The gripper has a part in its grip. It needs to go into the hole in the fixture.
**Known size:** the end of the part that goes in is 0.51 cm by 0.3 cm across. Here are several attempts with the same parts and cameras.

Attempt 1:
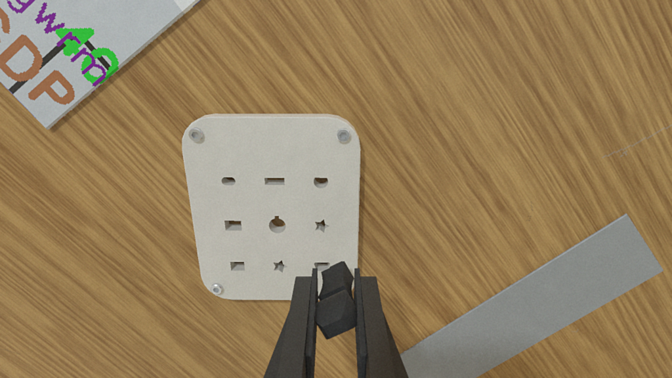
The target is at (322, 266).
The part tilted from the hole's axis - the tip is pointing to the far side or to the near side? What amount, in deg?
Far side, 6°
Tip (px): (337, 267)
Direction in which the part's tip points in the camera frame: [0.02, -0.27, 0.96]

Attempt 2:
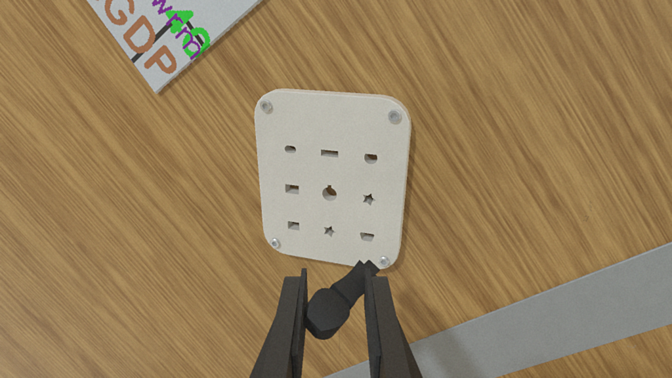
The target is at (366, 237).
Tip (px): (372, 266)
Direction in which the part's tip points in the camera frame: [0.55, -0.32, 0.77]

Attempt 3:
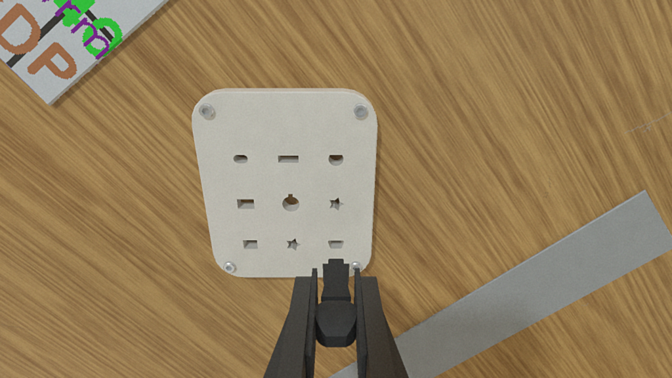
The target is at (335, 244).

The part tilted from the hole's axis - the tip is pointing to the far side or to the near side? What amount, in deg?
0°
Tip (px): (335, 261)
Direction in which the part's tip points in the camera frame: [0.00, -0.44, 0.90]

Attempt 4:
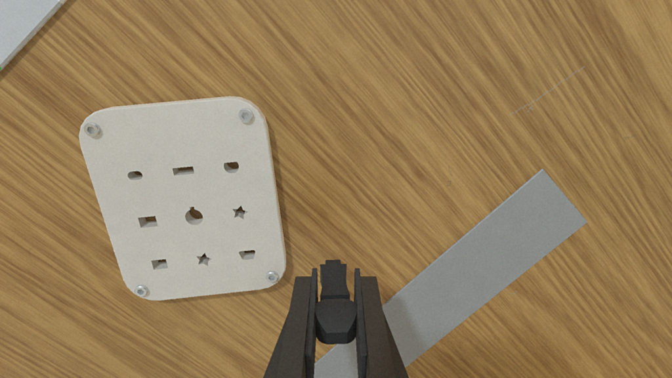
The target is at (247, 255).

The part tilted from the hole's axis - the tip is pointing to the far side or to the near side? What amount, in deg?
Near side, 3°
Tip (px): (332, 263)
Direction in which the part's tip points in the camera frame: [-0.04, -0.40, 0.92]

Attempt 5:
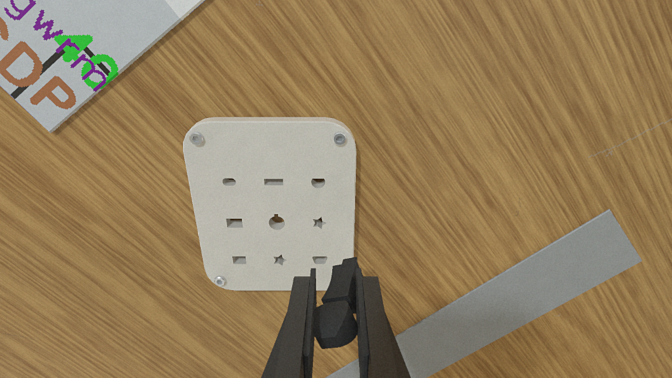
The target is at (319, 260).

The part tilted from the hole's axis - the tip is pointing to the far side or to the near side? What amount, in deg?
Near side, 3°
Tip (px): (351, 261)
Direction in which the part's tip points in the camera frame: [0.21, -0.47, 0.86]

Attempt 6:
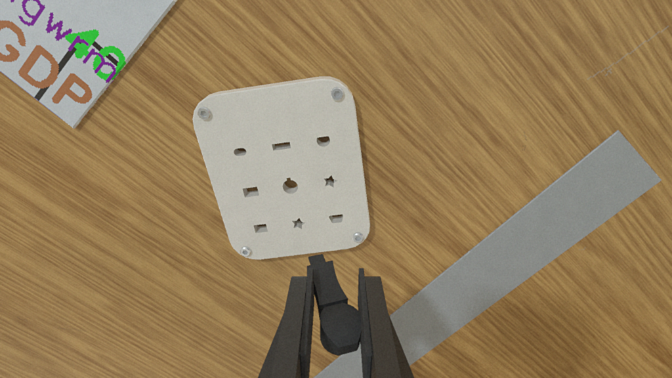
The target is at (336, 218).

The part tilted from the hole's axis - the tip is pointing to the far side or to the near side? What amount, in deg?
Near side, 10°
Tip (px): (315, 258)
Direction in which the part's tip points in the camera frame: [-0.29, -0.58, 0.76]

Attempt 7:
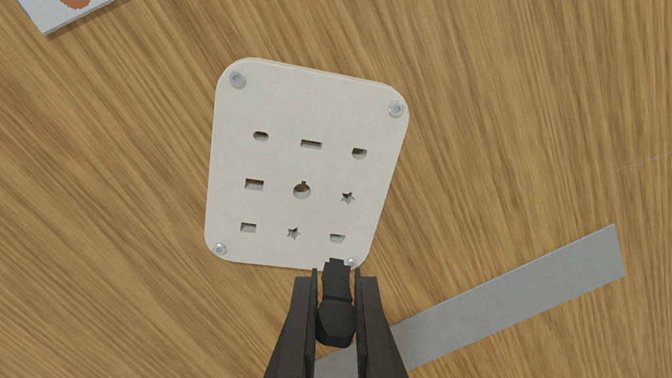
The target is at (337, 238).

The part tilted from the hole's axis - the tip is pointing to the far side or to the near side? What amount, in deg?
Far side, 2°
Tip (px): (335, 261)
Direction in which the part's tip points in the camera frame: [0.00, -0.44, 0.90]

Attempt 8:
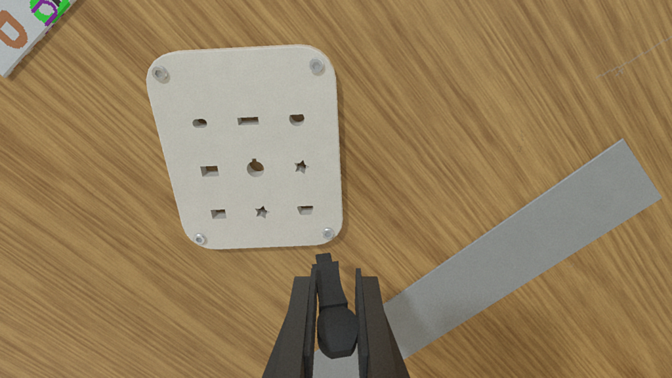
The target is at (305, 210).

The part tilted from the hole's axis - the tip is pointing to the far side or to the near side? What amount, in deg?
Near side, 13°
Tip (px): (322, 256)
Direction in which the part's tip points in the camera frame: [-0.17, -0.64, 0.75]
